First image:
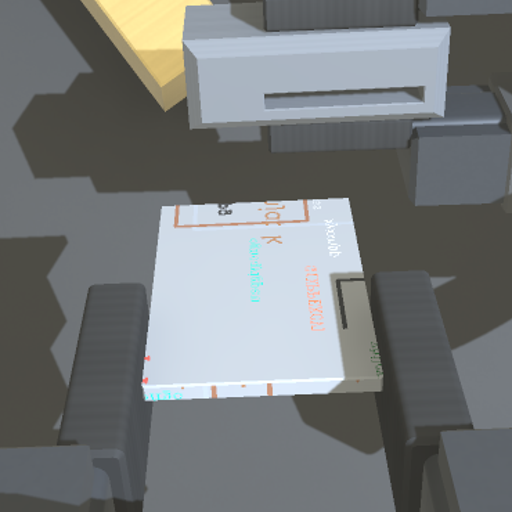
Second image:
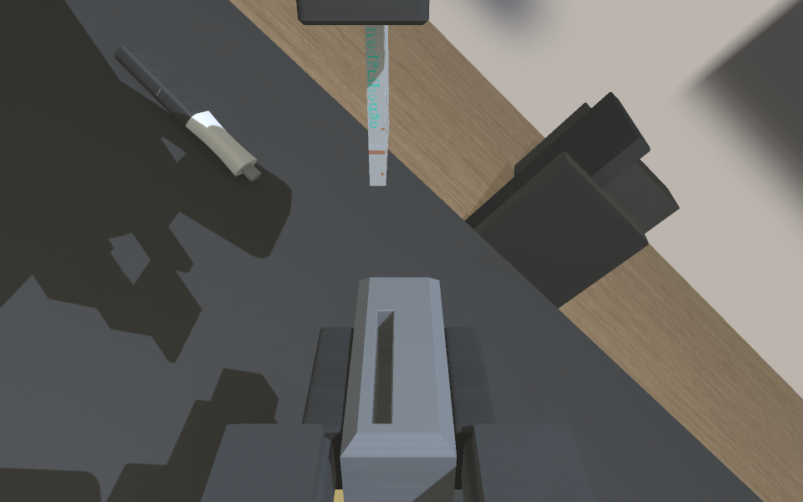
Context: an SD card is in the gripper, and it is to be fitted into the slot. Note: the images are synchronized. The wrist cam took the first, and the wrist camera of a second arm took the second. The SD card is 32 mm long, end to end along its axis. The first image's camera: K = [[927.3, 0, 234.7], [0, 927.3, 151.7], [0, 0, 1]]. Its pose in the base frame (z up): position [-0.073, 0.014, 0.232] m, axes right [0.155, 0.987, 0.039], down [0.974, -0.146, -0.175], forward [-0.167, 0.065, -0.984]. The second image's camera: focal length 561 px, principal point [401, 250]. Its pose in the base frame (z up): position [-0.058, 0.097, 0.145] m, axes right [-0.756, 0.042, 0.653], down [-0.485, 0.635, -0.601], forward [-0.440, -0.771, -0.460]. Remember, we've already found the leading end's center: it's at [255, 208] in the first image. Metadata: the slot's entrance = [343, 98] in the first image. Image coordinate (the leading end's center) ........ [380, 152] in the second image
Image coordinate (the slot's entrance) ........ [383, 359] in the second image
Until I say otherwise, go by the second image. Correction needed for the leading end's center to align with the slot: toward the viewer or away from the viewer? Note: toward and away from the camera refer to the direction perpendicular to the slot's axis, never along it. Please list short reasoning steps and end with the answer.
The second image: leading end at [380, 152], slot at [383, 359]
The first image: leading end at [255, 208], slot at [343, 98]
Let g be the gap along the axis, d the offset away from the second image's camera, and s the offset to the right in the second image
s ≈ 0.3 mm
In the second image it looks 30.6 mm out along the axis: 0.73 g + 0.68 d = 30.6
In the first image it looks -14.2 mm across the axis (right is positive): -0.99 d + 0.16 s = -14.2
Solving: g = 28.5 mm, d = 14.4 mm
So: Toward
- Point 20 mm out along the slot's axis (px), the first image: [359, 166]
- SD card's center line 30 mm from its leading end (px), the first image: [262, 375]
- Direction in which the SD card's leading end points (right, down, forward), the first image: [0.00, -0.51, 0.86]
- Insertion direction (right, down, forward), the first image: [0.00, -0.51, 0.86]
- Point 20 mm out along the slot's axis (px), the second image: [380, 250]
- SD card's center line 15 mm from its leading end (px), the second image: [378, 48]
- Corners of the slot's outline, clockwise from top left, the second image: [377, 310], [393, 310], [390, 422], [371, 422]
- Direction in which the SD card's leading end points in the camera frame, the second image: [0.00, 0.85, 0.53]
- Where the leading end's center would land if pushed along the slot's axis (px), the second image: [383, 302]
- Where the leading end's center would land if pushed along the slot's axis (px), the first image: [250, 104]
